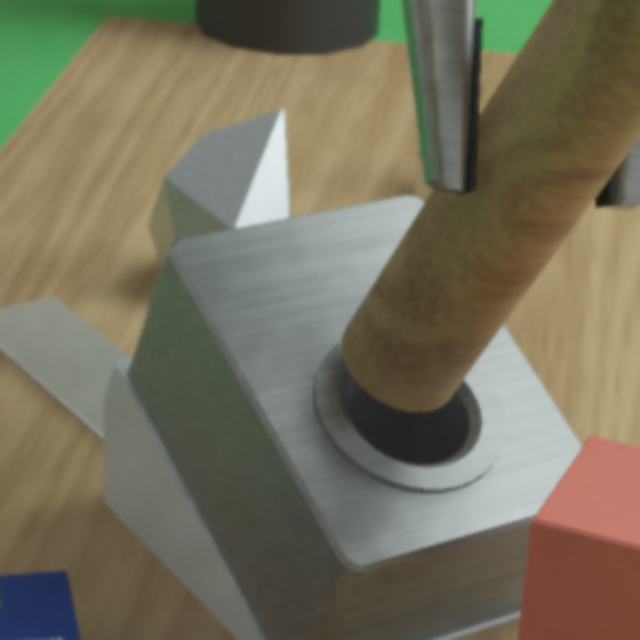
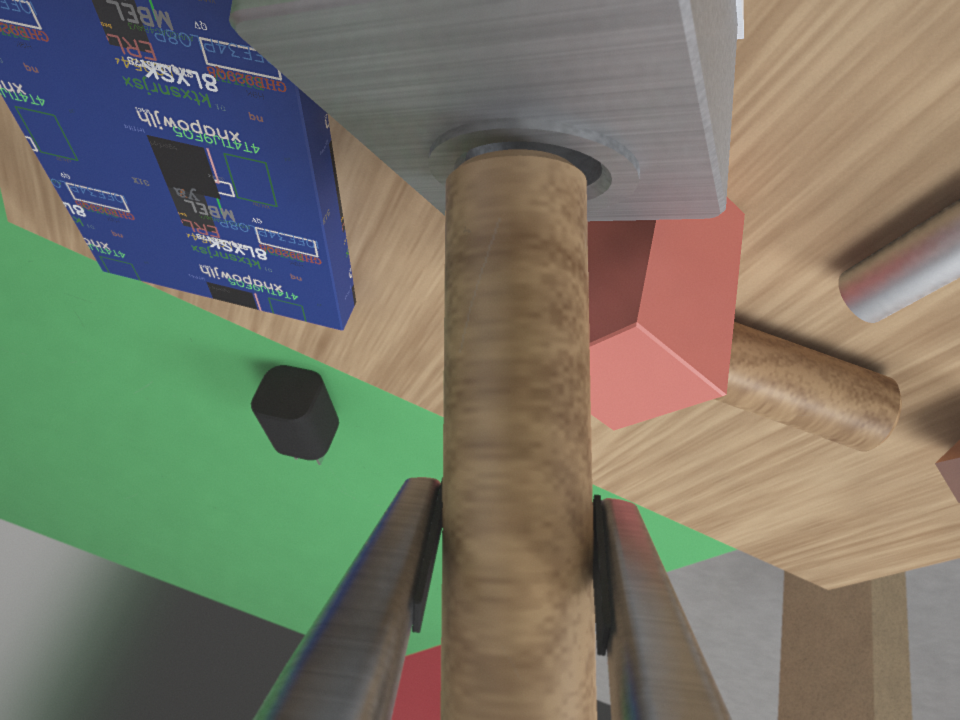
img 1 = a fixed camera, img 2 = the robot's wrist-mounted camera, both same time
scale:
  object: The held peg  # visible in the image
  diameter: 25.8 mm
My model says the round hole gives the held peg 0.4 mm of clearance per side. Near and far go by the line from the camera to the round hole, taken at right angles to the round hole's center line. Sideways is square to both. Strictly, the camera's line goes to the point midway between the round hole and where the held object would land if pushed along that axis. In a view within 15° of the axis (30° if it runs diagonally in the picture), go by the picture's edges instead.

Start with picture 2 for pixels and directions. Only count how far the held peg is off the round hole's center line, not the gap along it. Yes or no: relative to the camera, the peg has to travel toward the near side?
No
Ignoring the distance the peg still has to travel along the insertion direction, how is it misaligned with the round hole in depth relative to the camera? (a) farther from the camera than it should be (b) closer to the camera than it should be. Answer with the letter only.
b
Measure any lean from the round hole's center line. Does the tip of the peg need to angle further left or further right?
Further right
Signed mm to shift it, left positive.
-3.2 mm
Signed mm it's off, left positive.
3.2 mm
